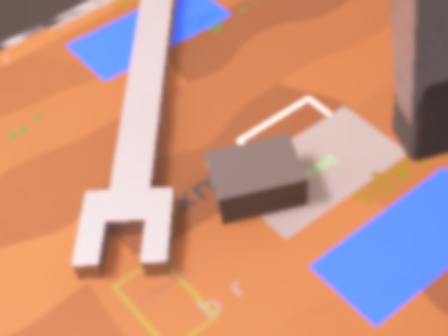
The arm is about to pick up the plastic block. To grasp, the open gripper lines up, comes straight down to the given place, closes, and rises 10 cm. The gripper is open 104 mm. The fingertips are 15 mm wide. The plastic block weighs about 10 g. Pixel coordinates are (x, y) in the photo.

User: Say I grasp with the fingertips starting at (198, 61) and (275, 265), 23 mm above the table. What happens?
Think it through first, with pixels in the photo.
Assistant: Way in: clear.
Between the pads: nothing. They close 9 mm short of it.
Answer: The fingers miss it, and close on air.
